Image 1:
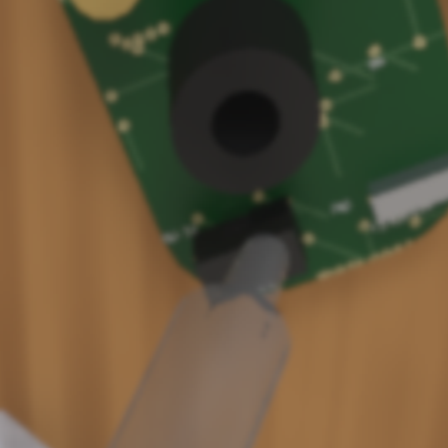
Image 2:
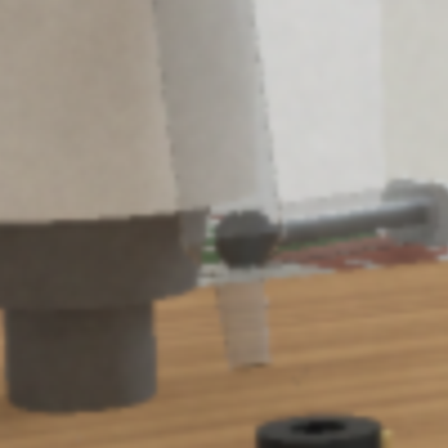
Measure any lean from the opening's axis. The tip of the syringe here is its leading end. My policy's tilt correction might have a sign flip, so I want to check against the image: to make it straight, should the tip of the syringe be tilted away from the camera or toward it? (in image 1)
The tip should be tilted toward the camera.
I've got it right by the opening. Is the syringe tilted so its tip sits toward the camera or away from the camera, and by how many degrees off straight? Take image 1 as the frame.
Tip away from the camera, 4°
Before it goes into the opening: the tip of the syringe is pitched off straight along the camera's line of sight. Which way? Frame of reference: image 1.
Away from the lens
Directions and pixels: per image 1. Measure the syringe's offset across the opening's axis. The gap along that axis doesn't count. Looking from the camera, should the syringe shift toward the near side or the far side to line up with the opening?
Near side
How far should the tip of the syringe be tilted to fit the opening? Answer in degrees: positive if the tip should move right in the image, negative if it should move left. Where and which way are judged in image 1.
-17°
